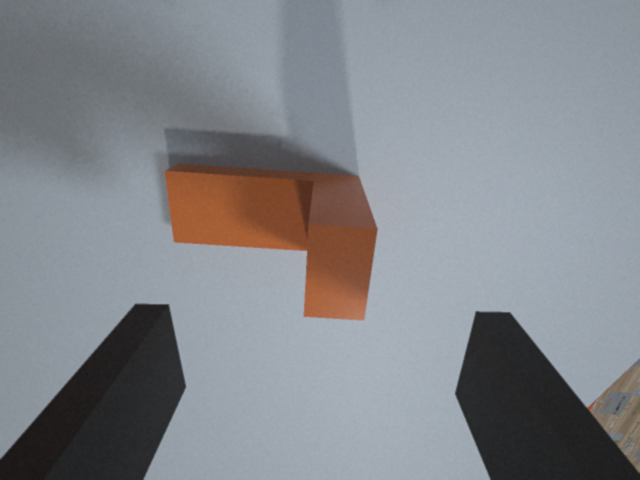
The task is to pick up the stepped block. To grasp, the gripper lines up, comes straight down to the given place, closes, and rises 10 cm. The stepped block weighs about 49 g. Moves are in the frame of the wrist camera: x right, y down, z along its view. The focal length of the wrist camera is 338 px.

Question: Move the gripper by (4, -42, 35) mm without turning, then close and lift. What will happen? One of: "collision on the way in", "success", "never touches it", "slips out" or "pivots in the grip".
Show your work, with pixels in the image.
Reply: Open fingertips: (236, 183) and (430, 186)
Their height above the table: 33 mm
Way in: clear.
The fingers overlap it by 24 mm from their tips.
Width at the pads: 17 mm
Once gripped, the pads press on it head-on.
Weight: about 49 g
Center of mass: (294, 222), 20 mm horizontally from the middle of where it's gripped
The pads can hold that.
Answer: success

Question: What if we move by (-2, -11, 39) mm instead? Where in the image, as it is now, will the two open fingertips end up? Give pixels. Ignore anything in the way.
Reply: (221, 276) and (409, 280)

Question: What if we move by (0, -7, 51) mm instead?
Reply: (236, 285) and (405, 288)

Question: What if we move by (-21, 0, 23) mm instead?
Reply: (138, 321) and (356, 326)

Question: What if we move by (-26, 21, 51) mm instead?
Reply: (165, 360) and (334, 364)

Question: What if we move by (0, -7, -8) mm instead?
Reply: (162, 324) and (481, 331)

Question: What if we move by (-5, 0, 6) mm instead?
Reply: (166, 338) and (430, 345)

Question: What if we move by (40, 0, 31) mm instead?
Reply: (346, 315) and (548, 319)
